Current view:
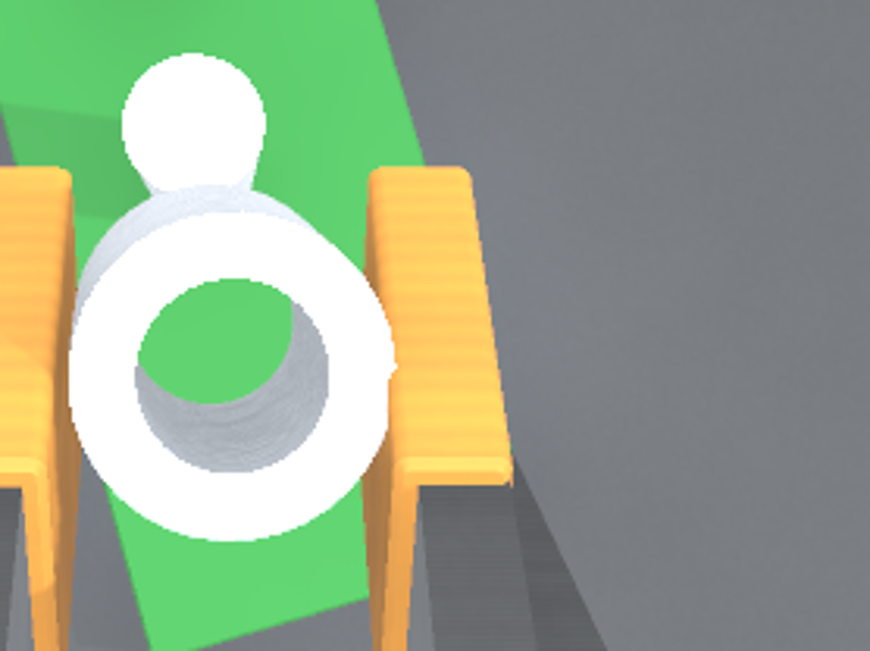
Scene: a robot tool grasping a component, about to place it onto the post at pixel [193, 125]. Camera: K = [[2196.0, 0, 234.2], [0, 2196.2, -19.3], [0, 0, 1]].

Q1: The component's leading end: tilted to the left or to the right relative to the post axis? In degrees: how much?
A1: Left, 3°
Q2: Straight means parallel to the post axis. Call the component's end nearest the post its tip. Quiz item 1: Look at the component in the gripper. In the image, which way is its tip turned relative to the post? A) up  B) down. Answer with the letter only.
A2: A
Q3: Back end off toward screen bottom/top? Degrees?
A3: Toward screen bottom, 7°
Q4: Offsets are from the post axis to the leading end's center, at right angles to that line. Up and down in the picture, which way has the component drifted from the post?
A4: Down
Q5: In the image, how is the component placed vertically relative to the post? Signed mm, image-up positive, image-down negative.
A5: -12 mm
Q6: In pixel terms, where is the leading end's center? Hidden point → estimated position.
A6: [210, 321]
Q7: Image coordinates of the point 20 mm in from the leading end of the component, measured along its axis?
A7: [230, 371]
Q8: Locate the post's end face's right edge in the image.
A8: [264, 125]
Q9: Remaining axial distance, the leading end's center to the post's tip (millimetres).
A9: Hard to tell from nearly end-on: roughly 0 to 12 mm. A side view would help.
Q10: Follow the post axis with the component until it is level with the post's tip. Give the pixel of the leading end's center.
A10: [211, 321]
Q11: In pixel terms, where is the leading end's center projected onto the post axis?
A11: [192, 120]
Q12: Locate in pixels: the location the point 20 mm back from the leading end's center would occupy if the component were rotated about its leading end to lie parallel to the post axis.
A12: [209, 322]
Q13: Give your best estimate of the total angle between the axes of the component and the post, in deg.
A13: 8°
